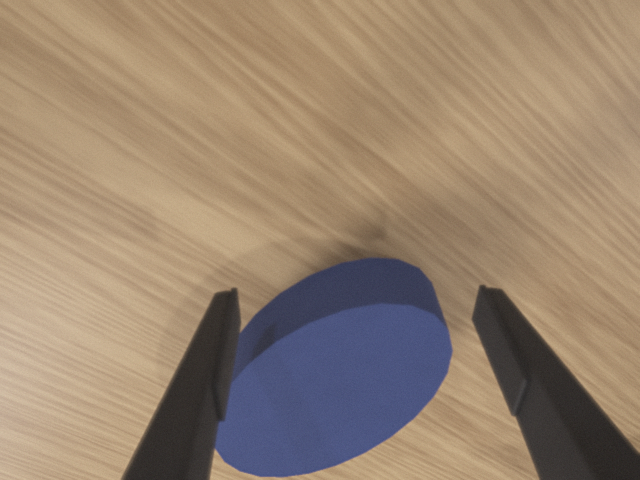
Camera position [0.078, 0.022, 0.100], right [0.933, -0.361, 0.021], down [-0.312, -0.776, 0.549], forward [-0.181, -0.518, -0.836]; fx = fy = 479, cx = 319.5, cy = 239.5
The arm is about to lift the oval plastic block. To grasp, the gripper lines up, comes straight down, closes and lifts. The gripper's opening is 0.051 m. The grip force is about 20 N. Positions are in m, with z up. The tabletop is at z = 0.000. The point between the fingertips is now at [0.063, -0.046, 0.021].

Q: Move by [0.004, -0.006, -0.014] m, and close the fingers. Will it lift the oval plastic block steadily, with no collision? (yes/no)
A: no
